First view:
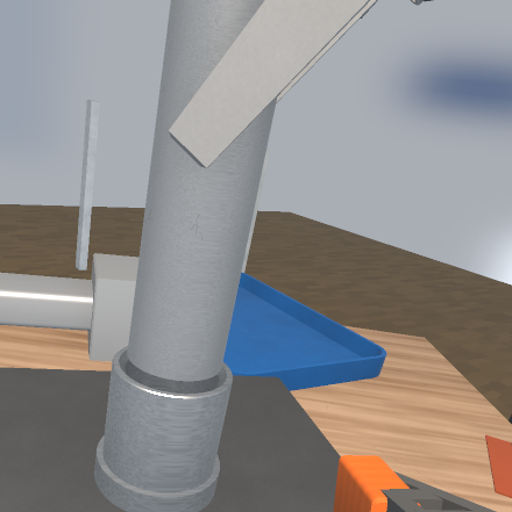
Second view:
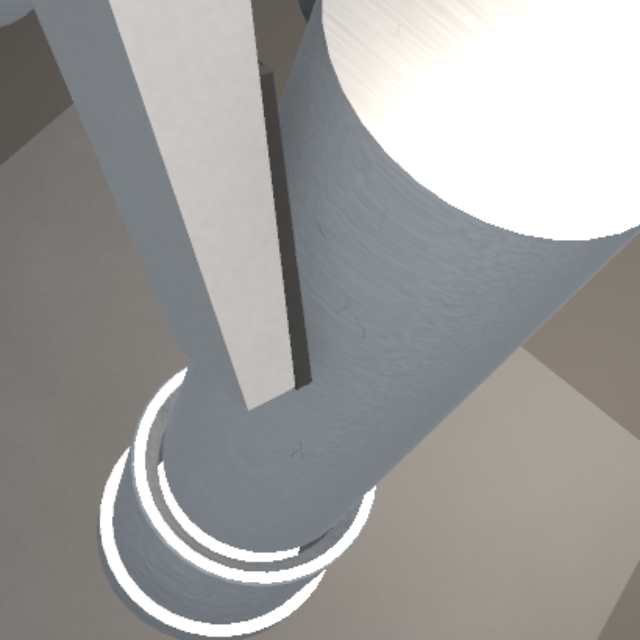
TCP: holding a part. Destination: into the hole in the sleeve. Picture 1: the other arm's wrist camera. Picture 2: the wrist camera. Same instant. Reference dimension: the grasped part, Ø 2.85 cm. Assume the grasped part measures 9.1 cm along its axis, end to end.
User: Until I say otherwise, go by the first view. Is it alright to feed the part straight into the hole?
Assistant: Yes. It's lined up and straight, so guide it straight in.
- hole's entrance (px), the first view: (173, 366)
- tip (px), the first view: (174, 358)
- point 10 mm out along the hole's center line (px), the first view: (177, 336)
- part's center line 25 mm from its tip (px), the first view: (187, 278)
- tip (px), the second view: (263, 456)
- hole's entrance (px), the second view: (260, 463)
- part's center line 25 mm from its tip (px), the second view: (303, 396)
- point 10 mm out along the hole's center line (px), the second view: (274, 441)
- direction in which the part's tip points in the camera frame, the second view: [-0.36, 0.31, 0.88]
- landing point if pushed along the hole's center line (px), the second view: (260, 462)
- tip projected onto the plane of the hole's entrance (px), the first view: (173, 366)
